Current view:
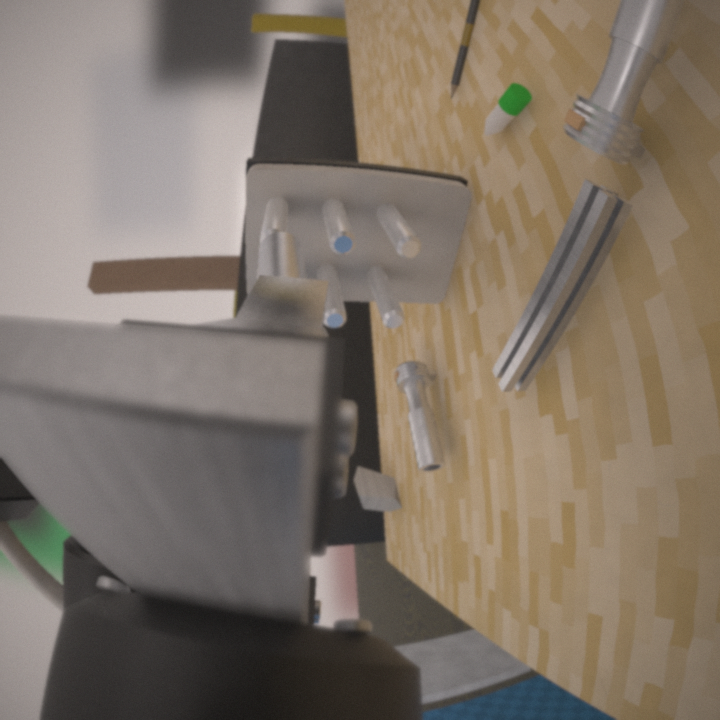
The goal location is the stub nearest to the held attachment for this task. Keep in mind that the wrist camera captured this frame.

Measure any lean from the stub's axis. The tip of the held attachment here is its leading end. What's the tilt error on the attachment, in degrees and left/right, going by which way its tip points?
2° left
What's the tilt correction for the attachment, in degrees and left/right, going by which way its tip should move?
2° right
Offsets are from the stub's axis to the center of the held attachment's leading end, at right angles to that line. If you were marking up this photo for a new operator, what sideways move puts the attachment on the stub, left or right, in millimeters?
Left, 4.0 mm
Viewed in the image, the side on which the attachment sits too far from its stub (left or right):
Right
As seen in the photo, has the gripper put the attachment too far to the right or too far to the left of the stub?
It has put it too far to the right.
